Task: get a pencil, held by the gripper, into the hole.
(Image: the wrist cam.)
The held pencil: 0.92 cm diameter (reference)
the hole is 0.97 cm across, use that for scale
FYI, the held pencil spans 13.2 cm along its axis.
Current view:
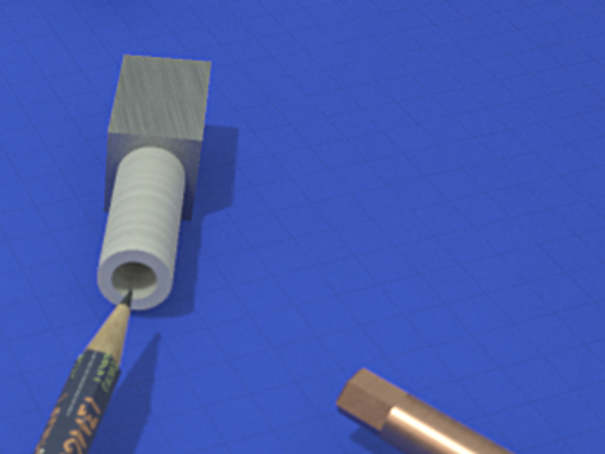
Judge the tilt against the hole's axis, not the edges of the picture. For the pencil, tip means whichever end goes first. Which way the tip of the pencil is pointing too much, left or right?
It points too much to the right.
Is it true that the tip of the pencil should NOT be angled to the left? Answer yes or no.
no
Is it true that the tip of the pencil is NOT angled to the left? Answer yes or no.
yes
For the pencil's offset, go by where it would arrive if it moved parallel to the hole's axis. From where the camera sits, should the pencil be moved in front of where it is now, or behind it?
behind
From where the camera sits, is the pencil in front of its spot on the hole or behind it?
in front
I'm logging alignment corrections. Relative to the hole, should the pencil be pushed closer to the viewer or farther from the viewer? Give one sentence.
It should be pushed farther from the viewer.
